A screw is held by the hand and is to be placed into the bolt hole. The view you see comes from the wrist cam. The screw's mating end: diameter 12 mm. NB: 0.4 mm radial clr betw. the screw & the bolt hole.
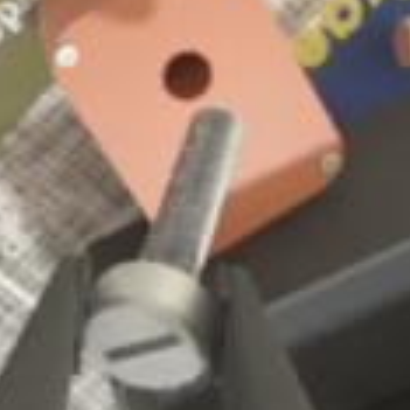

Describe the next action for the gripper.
Tilt the screw's tail end 22.9° right and 16.4° up in the image, pivoting on its tip. Shift the screw 1 mm right and 1 mm up in the image. Then push it straight in.

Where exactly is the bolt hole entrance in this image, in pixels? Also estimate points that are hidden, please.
[187, 76]

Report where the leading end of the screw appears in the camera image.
[217, 127]

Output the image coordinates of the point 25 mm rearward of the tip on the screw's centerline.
[192, 198]

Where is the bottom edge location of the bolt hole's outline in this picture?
[187, 101]

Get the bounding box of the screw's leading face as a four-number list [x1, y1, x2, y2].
[191, 105, 243, 149]

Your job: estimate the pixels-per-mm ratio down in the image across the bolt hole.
3.9

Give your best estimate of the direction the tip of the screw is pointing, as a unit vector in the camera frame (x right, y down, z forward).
[0.24, -0.65, 0.72]

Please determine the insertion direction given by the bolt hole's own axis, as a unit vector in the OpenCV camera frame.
[-0.16, -0.42, 0.89]

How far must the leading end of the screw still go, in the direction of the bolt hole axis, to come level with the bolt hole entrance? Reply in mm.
Unclear from this far: about 21 to 51 mm. A closer look would help.

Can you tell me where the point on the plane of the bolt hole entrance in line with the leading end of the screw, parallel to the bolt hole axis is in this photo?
[183, 78]

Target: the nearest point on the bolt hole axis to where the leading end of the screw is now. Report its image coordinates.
[221, 124]
